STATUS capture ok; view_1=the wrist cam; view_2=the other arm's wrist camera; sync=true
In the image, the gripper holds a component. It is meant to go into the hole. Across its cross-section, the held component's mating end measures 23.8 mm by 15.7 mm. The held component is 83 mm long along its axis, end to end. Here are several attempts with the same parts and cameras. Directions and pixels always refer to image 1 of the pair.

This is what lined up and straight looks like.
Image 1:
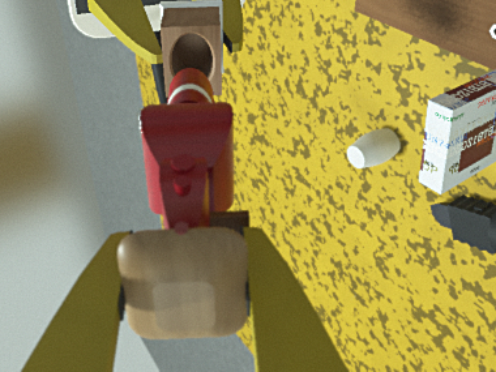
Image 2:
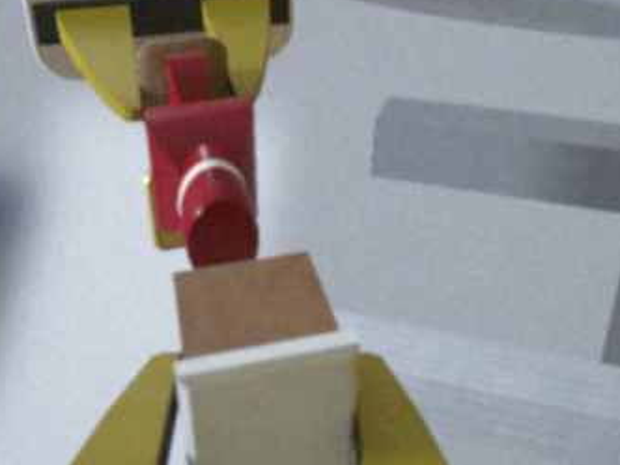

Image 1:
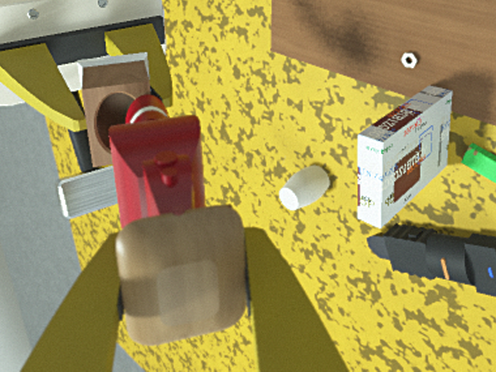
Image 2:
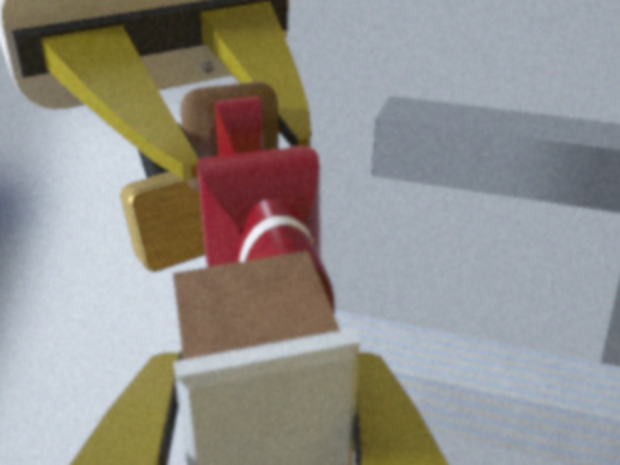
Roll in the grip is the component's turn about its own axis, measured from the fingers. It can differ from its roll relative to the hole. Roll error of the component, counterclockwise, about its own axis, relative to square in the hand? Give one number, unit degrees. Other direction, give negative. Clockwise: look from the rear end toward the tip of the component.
+1
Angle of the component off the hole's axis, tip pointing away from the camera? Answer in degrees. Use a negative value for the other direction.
+4

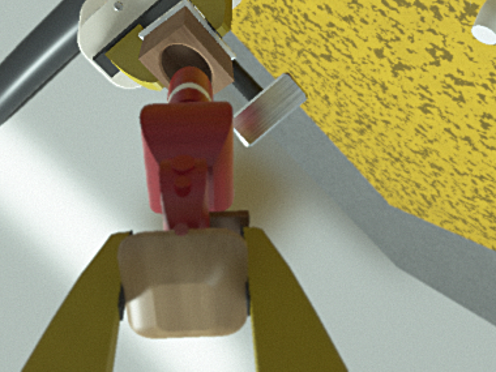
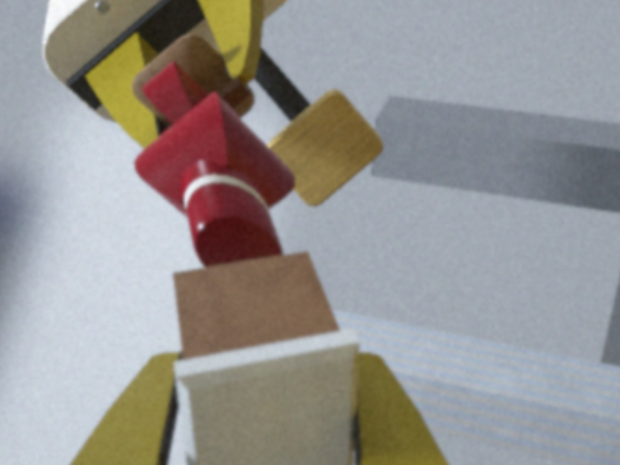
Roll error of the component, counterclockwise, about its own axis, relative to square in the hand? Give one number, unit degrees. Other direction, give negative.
0
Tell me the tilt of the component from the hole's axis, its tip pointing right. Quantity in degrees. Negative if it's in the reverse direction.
0
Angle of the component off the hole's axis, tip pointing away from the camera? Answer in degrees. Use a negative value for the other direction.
-1

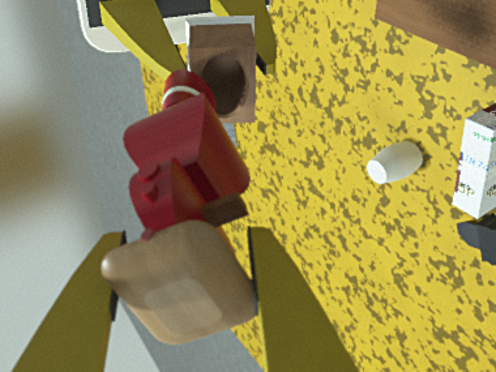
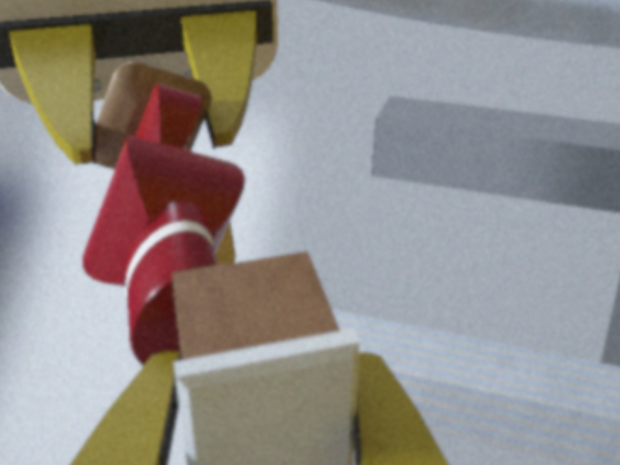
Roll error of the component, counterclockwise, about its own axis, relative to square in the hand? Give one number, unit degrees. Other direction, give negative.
+25
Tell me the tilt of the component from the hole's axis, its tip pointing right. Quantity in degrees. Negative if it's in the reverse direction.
0
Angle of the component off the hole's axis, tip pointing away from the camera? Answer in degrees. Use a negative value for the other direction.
0
